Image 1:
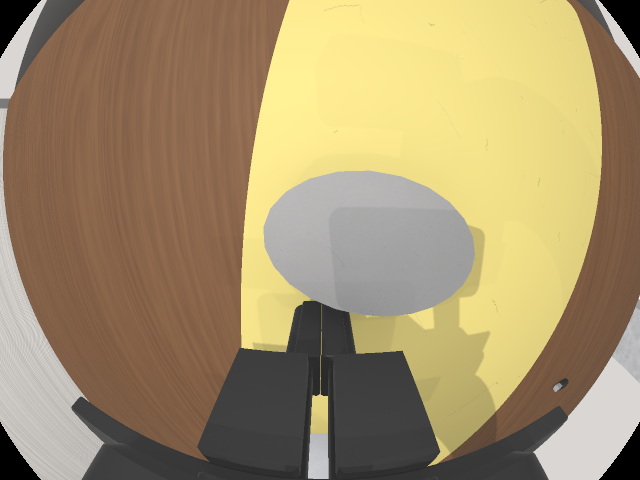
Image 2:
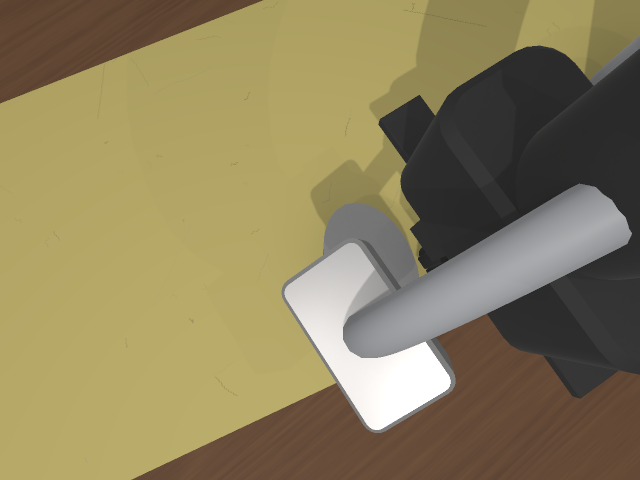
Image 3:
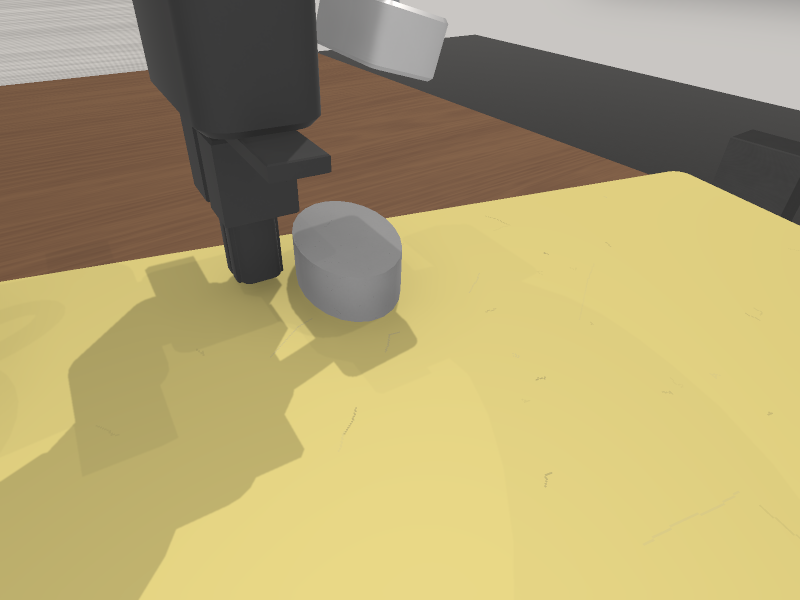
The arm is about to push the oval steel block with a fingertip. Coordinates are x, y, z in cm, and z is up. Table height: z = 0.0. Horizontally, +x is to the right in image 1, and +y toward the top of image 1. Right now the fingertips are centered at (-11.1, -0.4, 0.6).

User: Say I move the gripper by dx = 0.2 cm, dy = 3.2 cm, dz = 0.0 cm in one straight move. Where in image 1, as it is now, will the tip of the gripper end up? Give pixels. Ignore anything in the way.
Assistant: (327, 251)

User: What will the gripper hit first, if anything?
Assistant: The oval steel block

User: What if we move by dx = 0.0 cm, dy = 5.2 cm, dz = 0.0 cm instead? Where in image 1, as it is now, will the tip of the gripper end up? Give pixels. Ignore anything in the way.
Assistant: (322, 196)
